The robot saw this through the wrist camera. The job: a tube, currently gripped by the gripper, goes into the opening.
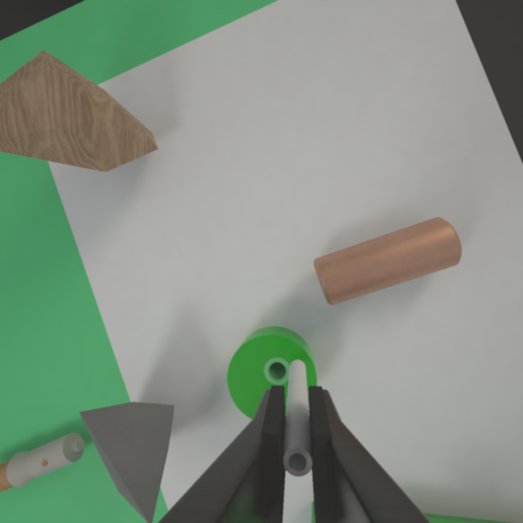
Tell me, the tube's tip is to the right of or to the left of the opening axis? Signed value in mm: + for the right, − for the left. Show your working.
Tip at (297, 367), opening at (277, 371)
Gap along the axis ≈ 7.4 mm
Pushed straight in, it lands at (297, 363)
Its miss has a component of 19.3 px to the right
Scale that way ≈ 1.67 px/mm
Offset = 19.3 / 1.67 = 11.6 mm
Answer: 11.6
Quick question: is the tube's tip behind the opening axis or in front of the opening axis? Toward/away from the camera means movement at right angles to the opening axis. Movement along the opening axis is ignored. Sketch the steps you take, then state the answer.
Tip at (297, 367), opening at (277, 371)
Gap along the axis ≈ 7.4 mm
Pushed straight in, it lands at (297, 363)
Its miss has a component of 10.7 px toward the viewer
Scale that way ≈ 1.65 px/mm
Offset = 10.7 / 1.65 = 6.5 mm
Answer: in front
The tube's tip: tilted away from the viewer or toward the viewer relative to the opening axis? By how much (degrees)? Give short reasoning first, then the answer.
If it were straight, the tube would be seen about 18° from end-on
It's seen about 18° from end-on
Its back end leans 18 - 18 = 0°
Answer: 0 degrees
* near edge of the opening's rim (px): (278, 362)
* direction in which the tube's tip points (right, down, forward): [0.11, 0.00, 0.99]
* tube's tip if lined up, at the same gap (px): (276, 375)
